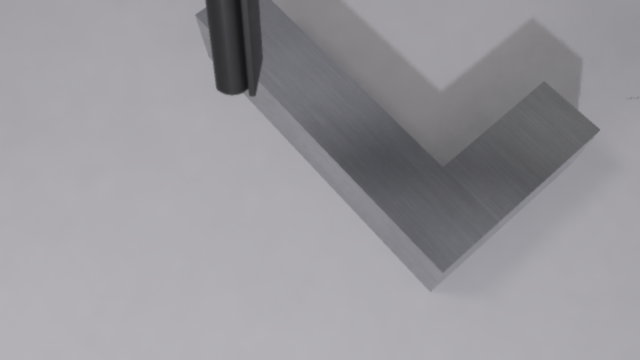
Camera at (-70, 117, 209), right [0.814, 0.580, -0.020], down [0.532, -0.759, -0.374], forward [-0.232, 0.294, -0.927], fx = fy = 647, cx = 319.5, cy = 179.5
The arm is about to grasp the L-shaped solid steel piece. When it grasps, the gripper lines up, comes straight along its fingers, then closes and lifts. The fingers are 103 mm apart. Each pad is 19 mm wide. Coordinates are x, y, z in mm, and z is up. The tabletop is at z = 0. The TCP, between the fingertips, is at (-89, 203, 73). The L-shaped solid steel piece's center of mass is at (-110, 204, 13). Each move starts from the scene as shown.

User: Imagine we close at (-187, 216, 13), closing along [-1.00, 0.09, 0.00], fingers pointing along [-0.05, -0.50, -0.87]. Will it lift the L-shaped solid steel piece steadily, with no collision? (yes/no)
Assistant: no

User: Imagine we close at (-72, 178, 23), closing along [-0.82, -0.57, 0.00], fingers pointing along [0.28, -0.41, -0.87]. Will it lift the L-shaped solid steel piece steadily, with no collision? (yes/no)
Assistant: no

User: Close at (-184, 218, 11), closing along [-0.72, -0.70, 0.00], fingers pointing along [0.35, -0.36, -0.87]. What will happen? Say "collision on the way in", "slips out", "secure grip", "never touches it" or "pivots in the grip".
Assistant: slips out
